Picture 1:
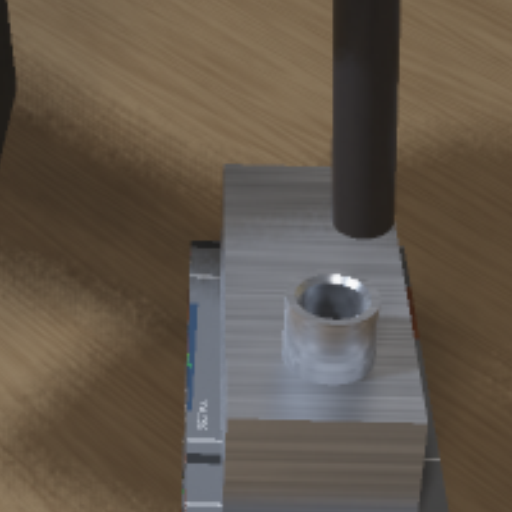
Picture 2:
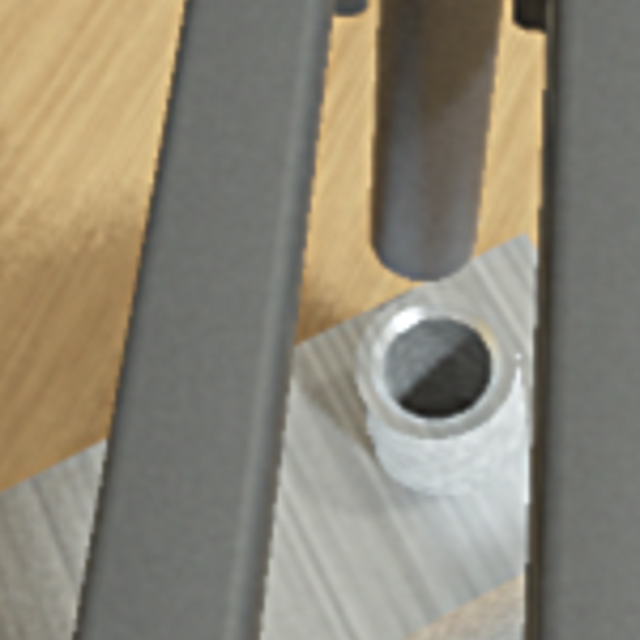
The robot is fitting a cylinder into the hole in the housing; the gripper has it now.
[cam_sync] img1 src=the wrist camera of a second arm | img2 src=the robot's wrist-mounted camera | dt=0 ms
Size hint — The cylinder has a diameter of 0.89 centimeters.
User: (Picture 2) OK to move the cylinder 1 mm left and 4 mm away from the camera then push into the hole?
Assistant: No. That move goes the wrong way. Swing the cylinder's rear end 7.6° left, pivoting on its tip. Shift the cylinder 1 mm left and 4 mm towards the camera. Then guide it straight in.
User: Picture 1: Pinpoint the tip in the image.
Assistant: x=363, y=219
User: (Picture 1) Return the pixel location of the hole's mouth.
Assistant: x=333, y=296
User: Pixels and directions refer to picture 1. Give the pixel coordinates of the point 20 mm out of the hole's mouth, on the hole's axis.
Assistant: x=342, y=180
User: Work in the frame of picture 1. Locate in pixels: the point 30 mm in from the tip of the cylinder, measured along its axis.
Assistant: x=366, y=44
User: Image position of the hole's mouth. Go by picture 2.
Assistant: x=436, y=363
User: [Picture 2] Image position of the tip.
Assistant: x=422, y=233
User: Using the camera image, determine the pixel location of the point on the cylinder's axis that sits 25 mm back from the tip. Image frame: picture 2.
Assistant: x=436, y=56
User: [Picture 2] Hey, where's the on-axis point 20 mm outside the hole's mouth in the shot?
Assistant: x=412, y=241
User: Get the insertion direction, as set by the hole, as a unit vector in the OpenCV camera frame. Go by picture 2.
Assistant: [0.12, 0.67, 0.73]
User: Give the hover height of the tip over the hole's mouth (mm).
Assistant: 15 mm
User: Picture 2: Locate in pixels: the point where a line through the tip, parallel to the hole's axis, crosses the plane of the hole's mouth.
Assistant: x=439, y=323
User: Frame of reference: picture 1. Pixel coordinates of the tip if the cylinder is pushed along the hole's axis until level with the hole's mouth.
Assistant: x=355, y=305
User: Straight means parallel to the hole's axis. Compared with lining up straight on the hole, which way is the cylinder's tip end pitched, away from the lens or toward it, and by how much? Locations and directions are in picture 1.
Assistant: Away from the lens, 7.2°
